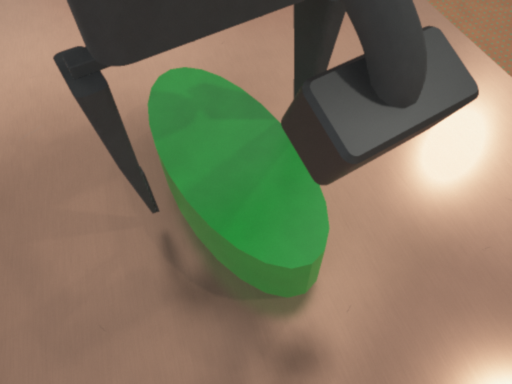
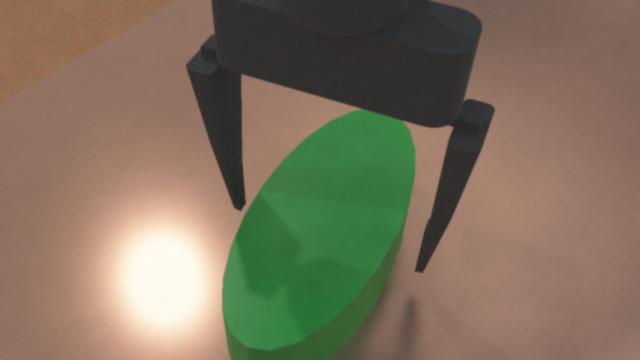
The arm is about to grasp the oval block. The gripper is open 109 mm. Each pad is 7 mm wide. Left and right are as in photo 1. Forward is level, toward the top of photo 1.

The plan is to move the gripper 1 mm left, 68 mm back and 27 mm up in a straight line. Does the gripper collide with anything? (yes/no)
yes
